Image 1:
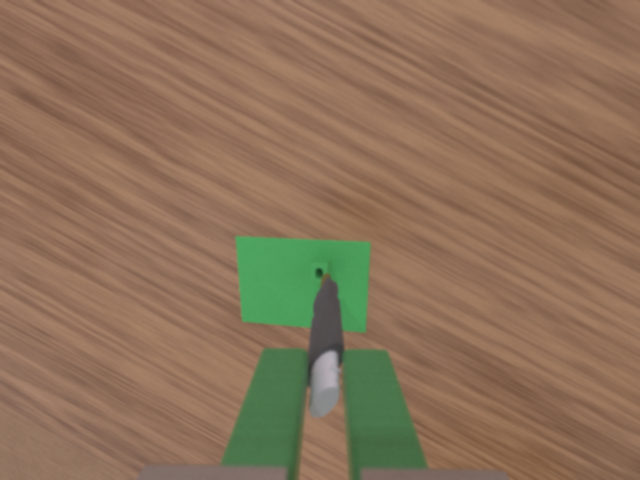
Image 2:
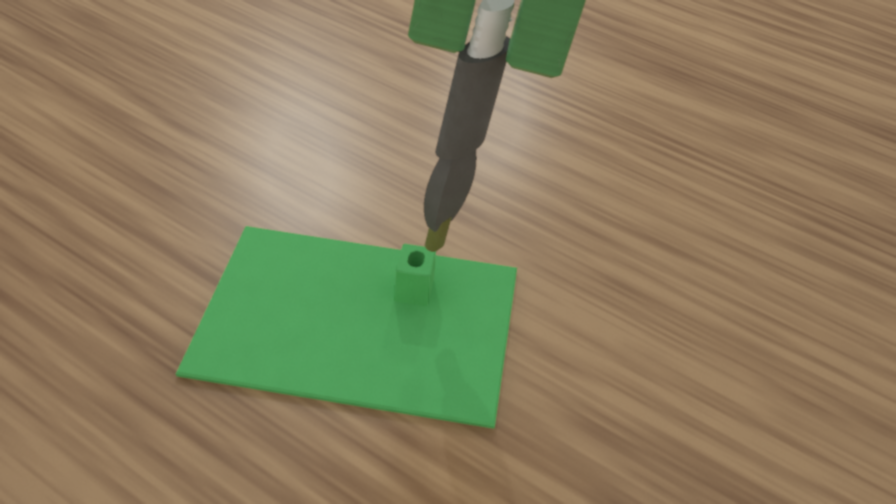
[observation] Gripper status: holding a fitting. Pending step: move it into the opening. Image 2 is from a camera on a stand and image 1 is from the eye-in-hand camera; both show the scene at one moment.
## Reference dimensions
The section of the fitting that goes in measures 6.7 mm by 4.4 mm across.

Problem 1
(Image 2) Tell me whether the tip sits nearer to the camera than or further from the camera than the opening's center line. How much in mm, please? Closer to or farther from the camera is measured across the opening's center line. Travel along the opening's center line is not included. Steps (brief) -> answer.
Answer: Image 2: tip at [434, 245], opening at [416, 258]
Image 1: tip at [325, 278], opening at [318, 273]
Let g be the gap along the axis, d the offset away from image 2's camera, and s the offset to the right in image 2
s ≈ 4.9 mm
In image 2 it looks 4.3 mm out along the axis: 0.73 g + 0.68 d - 0.01 s = 4.3
In image 1 it looks 0.8 mm out along the axis: 0.4 g - 0.81 d - 0.44 s = 0.8
Solving: g = 6.4 mm, d = -0.5 mm
=> nearer, 0.5 mm
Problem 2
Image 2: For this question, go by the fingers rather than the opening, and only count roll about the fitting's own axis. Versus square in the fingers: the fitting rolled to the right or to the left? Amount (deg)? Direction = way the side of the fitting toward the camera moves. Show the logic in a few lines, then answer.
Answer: Across its tip, its midline runs from [428, 240] to [440, 249]
Square in the fingers, that would run from [426, 243] to [441, 246]
So it's rolled about 32° to the left
=> left, 32°
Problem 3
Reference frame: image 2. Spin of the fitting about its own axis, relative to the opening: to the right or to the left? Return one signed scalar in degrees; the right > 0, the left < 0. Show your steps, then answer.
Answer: Across its tip, its midline runs from [428, 240] to [440, 249]
Matched to the opening, that would run from [426, 243] to [441, 246]
So it's rolled about 32° to the left
=> -32
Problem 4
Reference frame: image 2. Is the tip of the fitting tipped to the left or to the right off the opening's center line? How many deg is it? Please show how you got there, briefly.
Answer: Tip at [434, 245]
50 mm back along its center line: [470, 105]
If it were straight, that would be at [446, 99]
The difference has a component of 24.8 px to the right
At about 3.95 px/mm, that's 24.8 / 3.95 = 6.3 mm
Its tail end leans asin(6.3 / 50) = 7° that way, so its tip points to the left
=> left, 7°
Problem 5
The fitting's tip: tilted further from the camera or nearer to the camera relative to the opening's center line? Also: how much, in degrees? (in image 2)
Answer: further, 1°
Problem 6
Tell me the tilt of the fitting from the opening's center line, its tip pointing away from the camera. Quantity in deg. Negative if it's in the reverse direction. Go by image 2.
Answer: 1
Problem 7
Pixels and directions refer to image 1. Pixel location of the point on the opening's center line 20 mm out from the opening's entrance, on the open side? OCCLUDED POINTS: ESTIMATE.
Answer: [312, 287]
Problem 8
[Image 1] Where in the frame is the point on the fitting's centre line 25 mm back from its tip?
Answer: [325, 299]
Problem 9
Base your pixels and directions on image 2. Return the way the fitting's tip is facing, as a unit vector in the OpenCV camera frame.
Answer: [-0.19, 0.70, 0.68]
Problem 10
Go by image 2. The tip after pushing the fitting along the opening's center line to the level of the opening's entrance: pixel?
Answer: [433, 261]
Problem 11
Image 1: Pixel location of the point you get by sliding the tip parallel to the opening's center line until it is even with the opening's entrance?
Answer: [327, 273]
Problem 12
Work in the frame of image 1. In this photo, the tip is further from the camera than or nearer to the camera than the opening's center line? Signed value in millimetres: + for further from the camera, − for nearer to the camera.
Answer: -1.7
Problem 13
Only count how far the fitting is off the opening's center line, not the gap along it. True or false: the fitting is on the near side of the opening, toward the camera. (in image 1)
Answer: True
